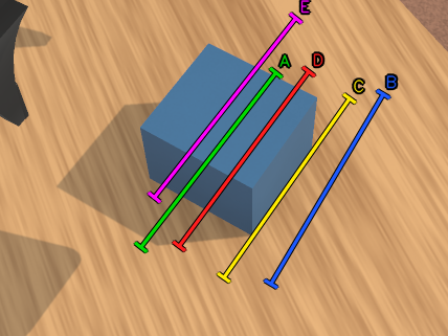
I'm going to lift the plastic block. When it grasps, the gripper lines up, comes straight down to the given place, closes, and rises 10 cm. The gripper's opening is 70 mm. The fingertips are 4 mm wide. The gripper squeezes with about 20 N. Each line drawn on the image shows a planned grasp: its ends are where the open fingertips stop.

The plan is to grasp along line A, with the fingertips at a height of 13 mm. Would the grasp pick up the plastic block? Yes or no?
Yes
